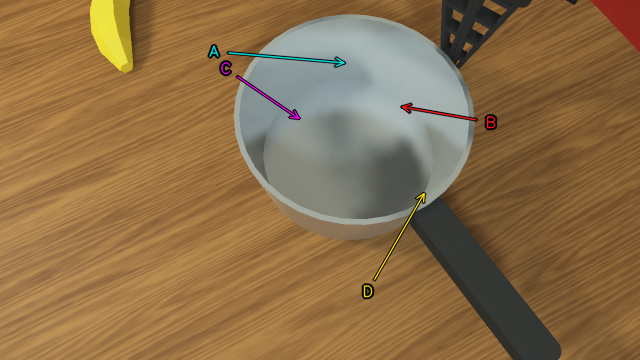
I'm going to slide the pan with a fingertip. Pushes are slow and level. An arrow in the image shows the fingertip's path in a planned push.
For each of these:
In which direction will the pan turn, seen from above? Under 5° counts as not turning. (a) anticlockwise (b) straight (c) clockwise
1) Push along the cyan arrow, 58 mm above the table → c
